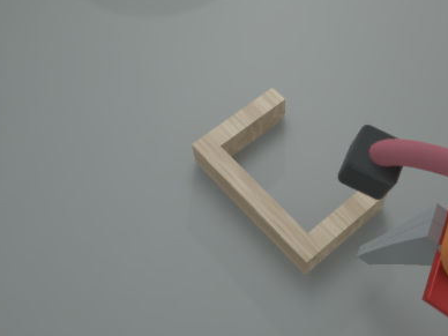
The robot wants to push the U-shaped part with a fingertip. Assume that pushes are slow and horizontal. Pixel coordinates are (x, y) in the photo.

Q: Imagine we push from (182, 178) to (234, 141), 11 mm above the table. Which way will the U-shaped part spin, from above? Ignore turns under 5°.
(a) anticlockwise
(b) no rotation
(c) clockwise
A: c
